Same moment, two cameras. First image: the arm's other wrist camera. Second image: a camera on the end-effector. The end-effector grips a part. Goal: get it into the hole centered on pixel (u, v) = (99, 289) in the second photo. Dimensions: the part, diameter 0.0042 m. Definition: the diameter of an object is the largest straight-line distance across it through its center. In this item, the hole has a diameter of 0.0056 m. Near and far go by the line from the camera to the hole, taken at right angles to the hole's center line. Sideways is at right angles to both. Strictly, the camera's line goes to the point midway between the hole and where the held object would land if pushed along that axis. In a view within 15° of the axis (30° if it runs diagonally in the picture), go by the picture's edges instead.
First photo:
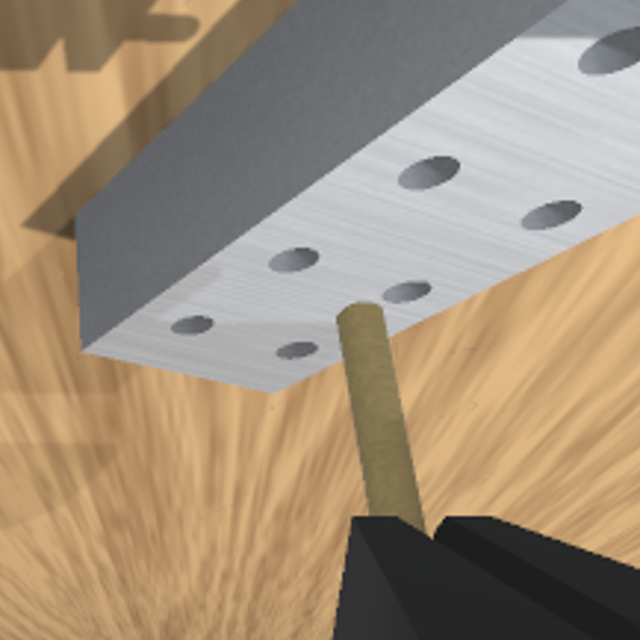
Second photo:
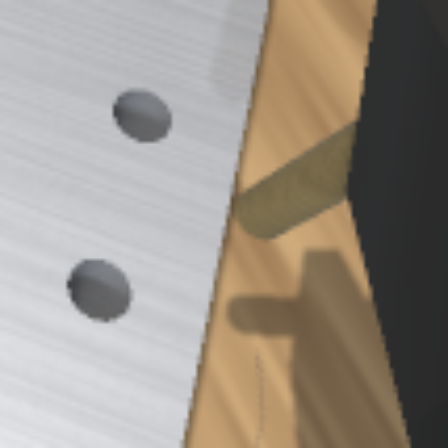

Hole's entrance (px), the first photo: (428, 173)
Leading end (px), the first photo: (358, 311)
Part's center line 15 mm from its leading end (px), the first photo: (383, 445)
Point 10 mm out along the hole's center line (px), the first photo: (444, 258)
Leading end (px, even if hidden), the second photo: (258, 215)
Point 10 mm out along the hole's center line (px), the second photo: (129, 248)
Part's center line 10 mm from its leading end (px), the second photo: (315, 181)
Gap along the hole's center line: 16 mm
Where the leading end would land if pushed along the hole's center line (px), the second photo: (197, 282)
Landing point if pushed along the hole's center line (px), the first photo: (338, 176)
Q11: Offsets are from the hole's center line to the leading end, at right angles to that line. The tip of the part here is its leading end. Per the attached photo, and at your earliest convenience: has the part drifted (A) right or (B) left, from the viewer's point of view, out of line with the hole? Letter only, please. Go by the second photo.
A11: A
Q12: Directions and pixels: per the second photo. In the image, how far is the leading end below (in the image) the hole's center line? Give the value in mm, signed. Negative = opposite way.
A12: -1
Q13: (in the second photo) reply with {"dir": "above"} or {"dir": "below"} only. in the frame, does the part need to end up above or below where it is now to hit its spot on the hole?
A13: {"dir": "below"}
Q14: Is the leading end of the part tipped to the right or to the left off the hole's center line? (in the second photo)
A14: Left
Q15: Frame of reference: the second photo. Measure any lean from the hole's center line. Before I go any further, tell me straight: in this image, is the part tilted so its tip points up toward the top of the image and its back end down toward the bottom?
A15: Yes
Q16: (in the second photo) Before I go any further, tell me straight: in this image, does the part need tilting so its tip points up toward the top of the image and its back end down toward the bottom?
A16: No
